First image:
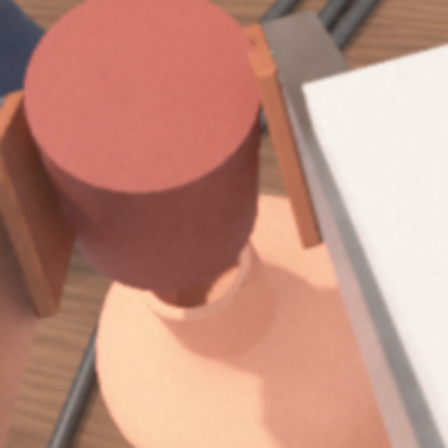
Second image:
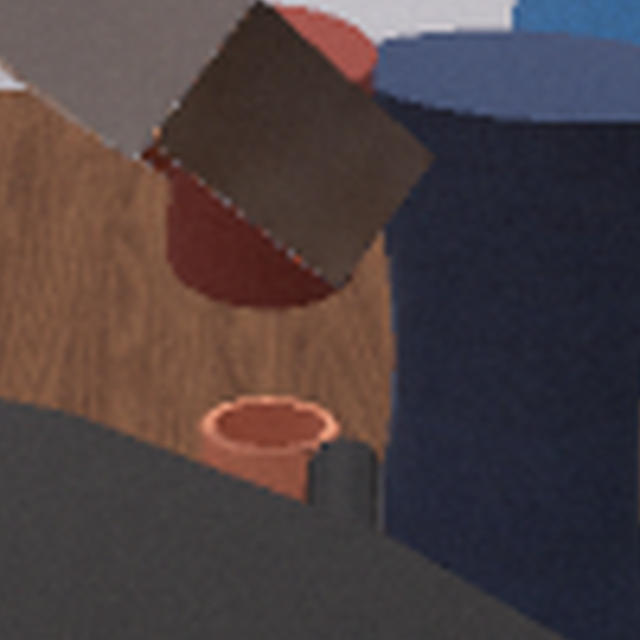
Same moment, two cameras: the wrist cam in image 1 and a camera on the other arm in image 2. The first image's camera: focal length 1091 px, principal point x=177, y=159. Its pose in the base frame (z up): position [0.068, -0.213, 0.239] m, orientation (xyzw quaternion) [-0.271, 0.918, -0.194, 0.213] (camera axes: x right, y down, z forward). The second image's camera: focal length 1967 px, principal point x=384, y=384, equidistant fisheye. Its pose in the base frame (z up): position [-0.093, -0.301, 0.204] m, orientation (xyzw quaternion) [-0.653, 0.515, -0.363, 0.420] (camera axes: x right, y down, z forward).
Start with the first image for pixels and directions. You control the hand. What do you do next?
Swing the gripped object's tail end 13 degrees left and 3 degrees toward the top of the picture, pivoting on its lower end. Move the gripped object 0.0034 m left and 0.0030 m toward the top of the picture. Then push it straight on.
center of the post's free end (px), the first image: x=191, y=260
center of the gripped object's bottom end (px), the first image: x=162, y=202
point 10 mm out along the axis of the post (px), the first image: x=171, y=232
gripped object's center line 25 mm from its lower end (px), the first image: x=146, y=106
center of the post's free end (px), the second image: x=269, y=424
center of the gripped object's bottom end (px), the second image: x=261, y=257
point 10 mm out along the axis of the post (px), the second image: x=271, y=354
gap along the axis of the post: 0.0249 m
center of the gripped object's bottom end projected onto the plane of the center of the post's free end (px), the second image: x=258, y=437
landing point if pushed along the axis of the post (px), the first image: x=213, y=277
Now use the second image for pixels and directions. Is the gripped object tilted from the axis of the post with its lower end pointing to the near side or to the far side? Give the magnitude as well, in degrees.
far side, 14 degrees
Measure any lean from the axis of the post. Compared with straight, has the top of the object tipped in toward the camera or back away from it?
It has tipped 14 degrees in toward the camera.
